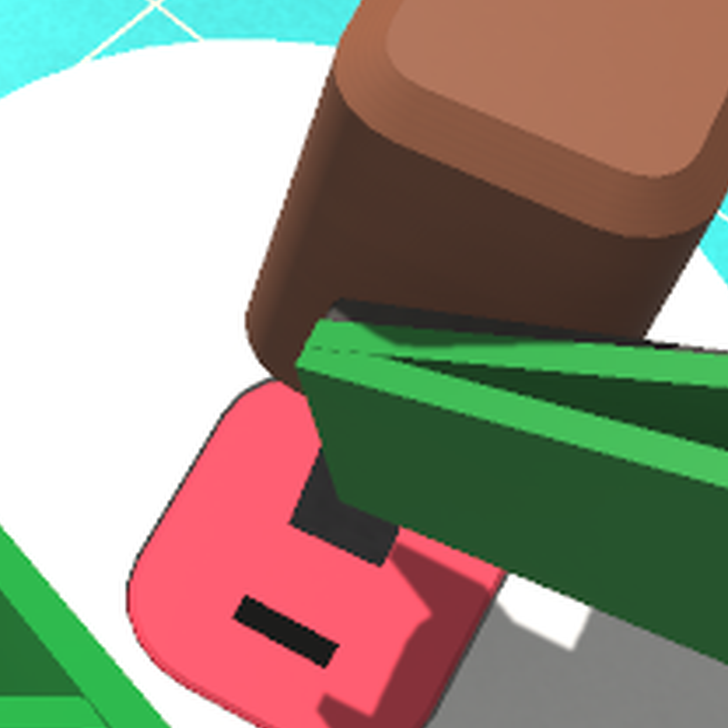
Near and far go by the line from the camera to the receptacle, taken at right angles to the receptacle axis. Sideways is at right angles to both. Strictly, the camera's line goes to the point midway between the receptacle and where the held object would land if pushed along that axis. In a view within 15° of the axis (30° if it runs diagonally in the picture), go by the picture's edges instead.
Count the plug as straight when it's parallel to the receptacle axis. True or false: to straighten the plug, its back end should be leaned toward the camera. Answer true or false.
true
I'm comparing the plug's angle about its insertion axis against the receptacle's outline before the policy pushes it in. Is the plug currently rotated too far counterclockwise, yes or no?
Yes.
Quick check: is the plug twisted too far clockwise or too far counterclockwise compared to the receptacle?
counterclockwise
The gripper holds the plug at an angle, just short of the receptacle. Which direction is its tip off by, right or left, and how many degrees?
Right, 2 degrees
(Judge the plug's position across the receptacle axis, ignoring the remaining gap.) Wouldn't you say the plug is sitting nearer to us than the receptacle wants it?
No
